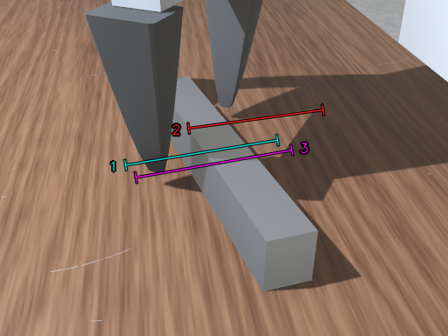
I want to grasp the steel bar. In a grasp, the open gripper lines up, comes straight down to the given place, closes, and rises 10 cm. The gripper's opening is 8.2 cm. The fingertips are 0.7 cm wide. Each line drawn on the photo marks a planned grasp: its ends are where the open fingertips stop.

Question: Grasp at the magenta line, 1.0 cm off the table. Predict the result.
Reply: It's held firmly, and lifts cleanly.
